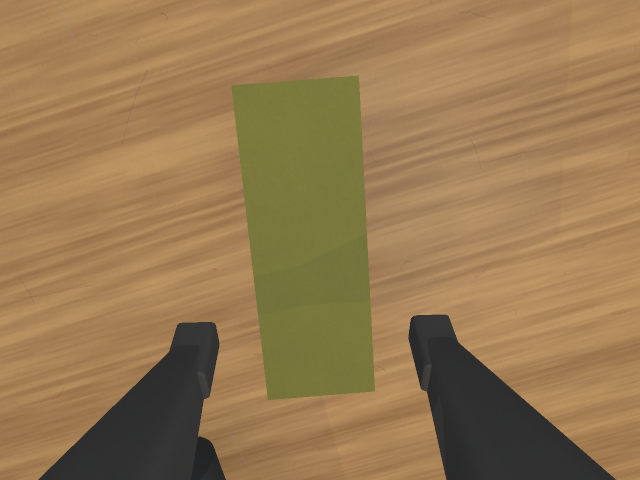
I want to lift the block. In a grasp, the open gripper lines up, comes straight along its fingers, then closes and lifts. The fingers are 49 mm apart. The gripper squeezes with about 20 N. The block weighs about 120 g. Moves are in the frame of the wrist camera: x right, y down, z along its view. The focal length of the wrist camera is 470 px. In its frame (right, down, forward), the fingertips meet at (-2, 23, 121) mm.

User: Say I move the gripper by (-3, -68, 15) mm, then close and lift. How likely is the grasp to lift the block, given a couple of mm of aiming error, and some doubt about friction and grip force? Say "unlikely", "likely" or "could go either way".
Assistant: likely
